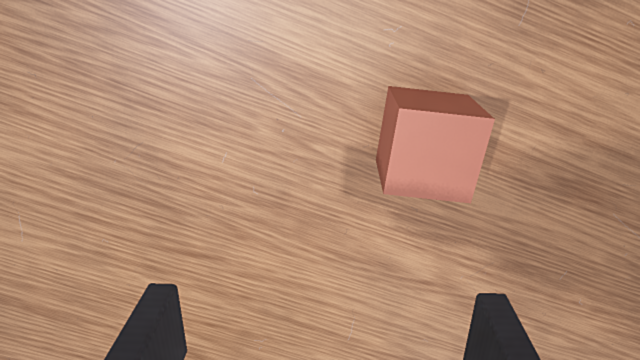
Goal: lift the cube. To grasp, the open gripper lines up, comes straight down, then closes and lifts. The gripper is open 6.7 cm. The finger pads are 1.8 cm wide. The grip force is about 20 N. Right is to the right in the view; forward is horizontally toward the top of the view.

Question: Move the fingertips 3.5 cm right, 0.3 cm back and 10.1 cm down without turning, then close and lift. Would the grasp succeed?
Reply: Yes.

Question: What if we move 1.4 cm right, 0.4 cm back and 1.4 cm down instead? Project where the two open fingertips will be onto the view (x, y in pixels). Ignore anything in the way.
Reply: (254, 296) and (506, 303)

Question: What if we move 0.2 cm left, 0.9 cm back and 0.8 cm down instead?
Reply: (187, 321) and (445, 329)

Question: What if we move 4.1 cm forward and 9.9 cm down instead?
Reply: (246, 64) and (414, 67)
